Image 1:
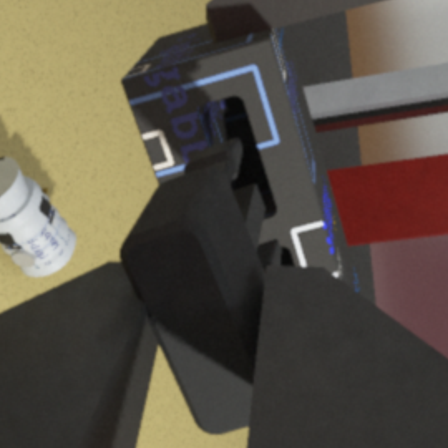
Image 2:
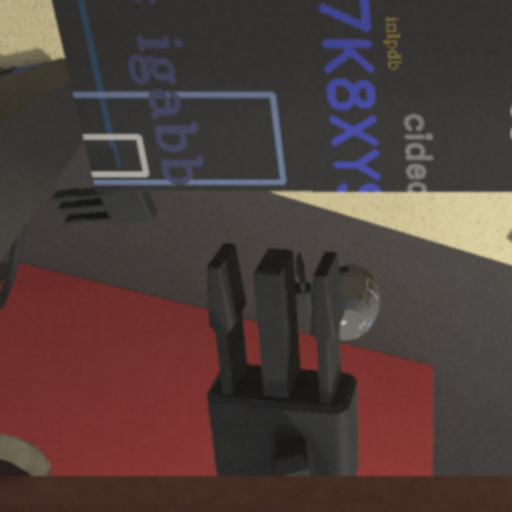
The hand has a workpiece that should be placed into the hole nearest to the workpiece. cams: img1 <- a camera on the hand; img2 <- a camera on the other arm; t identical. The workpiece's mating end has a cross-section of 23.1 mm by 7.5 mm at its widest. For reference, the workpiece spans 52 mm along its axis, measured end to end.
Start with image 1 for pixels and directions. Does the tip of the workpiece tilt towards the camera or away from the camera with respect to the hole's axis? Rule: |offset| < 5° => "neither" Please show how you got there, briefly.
Tip at [239, 202]
50 mm back along its center line: [202, 329]
If it were straight, that would be at [209, 347]
The difference has a component of 15.9 px towards the camera
At about 7.47 px/mm, that's 15.9 / 7.47 = 2.1 mm
Its rear end leans asin(2.1 / 50) = 2° that way, so its tip points away from the camera
Answer: neither
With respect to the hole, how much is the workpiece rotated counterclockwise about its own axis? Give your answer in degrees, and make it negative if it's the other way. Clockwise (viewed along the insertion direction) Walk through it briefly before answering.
Across its tip, its midline runs from [218, 209] to [260, 195]
Matched to the hole, that would run from [218, 207] to [261, 196]
So it's rolled about 4° counterclockwise
Answer: 4
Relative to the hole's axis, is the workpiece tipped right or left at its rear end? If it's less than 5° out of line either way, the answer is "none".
none
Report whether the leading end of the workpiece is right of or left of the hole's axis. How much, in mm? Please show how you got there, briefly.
Tip at [239, 202], hole at [238, 162]
Gap along the axis ≈ 19.6 mm
Pushed straight in, it lands at [247, 166]
Its miss has a component of 9.7 px right
Scale that way ≈ 5.34 px/mm
Offset = 9.7 / 5.34 = 1.8 mm
Answer: right, 1.8 mm
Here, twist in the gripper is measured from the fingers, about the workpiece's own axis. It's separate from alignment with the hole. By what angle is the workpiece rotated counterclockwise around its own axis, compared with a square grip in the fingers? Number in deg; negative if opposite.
21
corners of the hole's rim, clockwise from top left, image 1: [194, 106], [241, 93], [279, 215], [235, 227]
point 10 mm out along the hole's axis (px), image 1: [234, 179]
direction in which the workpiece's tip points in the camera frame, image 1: [0.03, -0.40, 0.92]
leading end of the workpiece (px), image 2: [273, 259]
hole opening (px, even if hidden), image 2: [255, 155]
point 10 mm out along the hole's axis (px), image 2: [262, 207]
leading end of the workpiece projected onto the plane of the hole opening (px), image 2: [259, 159]
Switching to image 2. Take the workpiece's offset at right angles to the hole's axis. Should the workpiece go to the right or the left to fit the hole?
It should go to the left.
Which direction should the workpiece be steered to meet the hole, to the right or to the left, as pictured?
It should be steered to the left.
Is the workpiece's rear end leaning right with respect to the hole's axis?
no
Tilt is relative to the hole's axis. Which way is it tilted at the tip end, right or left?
right
